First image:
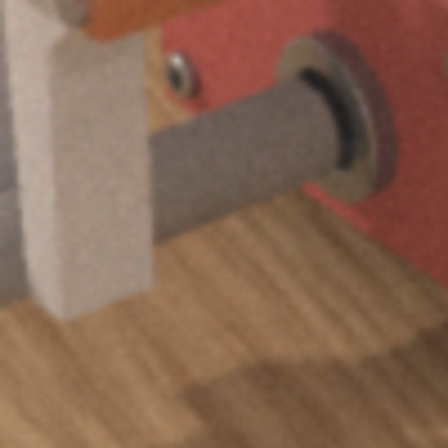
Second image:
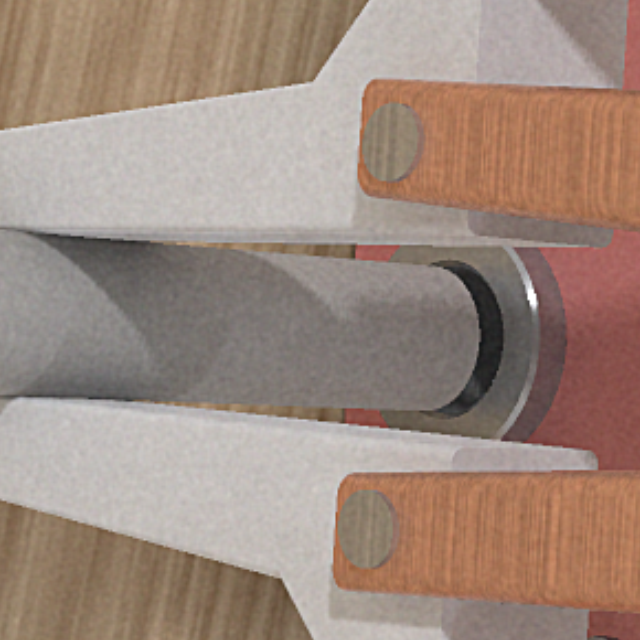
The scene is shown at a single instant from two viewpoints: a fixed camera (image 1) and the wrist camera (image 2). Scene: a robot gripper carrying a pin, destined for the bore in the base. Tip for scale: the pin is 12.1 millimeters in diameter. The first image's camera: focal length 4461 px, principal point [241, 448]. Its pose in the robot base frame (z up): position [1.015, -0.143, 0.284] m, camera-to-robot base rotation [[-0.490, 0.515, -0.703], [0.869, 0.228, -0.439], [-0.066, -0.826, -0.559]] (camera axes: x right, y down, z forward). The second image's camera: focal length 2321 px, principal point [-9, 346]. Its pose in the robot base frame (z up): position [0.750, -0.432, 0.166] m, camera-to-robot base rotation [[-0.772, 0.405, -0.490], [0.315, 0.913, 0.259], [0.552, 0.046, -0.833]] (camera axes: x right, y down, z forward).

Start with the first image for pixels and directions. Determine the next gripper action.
It's lined up and straight, so slide it straight in.
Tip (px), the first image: [314, 124]
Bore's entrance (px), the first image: [322, 121]
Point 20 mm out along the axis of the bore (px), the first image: [179, 179]
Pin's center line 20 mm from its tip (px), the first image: [171, 182]
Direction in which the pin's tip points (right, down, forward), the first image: [0.82, -0.36, 0.44]
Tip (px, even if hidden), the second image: [435, 338]
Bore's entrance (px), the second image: [444, 339]
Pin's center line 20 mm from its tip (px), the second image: [250, 327]
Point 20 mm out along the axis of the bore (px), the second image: [261, 328]
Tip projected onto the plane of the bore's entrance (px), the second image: [444, 339]
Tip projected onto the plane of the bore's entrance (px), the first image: [322, 121]
